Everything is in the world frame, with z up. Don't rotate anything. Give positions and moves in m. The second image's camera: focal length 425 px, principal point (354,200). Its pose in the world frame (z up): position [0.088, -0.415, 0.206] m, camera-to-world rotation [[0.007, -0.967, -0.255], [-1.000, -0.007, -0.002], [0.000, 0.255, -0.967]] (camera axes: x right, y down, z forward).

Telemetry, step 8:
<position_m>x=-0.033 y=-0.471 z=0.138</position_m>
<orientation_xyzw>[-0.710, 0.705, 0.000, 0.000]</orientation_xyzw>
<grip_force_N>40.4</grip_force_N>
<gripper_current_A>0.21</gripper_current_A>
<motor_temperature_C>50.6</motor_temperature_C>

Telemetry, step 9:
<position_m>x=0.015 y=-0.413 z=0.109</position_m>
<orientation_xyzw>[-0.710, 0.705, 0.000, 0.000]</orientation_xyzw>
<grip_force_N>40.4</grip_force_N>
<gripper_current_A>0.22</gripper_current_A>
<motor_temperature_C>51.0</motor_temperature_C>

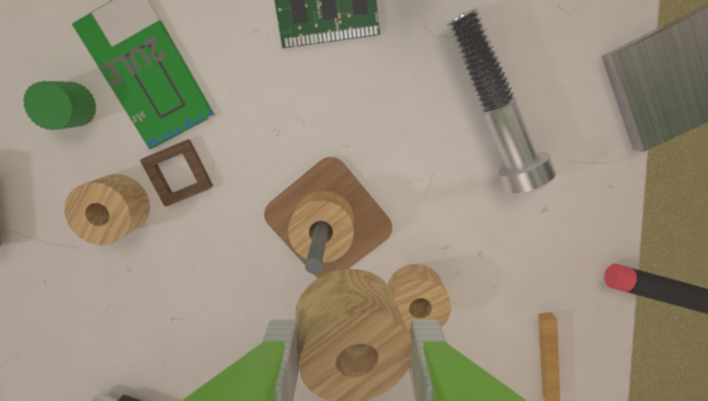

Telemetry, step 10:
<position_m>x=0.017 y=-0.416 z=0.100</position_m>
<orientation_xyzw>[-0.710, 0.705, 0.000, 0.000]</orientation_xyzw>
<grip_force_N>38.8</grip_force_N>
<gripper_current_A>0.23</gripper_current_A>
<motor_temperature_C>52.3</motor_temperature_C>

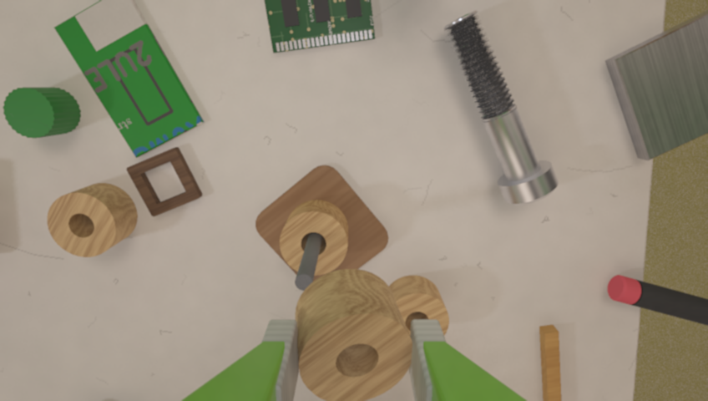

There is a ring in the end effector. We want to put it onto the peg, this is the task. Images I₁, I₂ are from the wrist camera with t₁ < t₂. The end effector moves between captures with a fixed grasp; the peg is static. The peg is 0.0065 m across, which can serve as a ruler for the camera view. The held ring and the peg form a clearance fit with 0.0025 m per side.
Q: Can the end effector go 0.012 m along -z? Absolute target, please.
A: x=0.017 y=-0.416 z=0.088
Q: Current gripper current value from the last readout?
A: 0.23 A
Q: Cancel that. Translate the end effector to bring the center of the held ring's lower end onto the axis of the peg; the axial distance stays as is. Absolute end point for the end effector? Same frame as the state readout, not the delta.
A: x=0.015 y=-0.400 z=0.100
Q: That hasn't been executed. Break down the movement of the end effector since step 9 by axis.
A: x=0.002 y=-0.003 z=-0.009
